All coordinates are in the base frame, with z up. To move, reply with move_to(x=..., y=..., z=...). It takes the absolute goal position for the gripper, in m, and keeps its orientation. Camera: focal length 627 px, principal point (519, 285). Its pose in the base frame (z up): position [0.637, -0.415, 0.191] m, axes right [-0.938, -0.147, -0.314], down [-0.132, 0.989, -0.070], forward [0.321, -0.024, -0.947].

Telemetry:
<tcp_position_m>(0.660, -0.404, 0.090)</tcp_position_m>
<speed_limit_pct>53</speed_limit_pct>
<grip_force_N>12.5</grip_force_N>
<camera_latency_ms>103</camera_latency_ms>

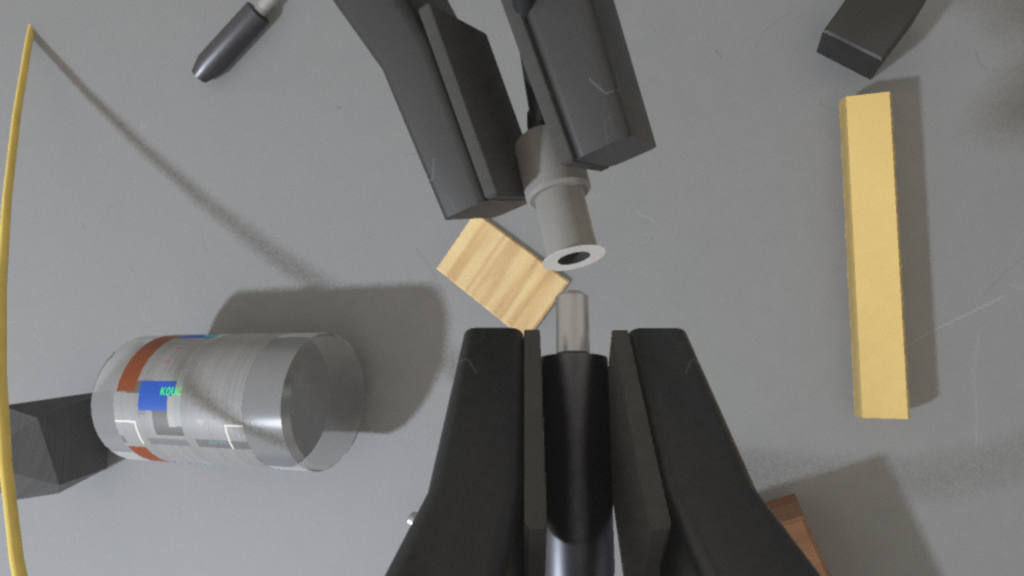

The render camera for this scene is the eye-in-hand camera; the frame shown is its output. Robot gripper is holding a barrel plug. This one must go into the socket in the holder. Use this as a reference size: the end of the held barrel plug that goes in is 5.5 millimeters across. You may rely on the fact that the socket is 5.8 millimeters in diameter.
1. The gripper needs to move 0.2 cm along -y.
move_to(x=0.660, y=-0.406, z=0.090)

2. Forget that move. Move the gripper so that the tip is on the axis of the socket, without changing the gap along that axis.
move_to(x=0.659, y=-0.404, z=0.087)
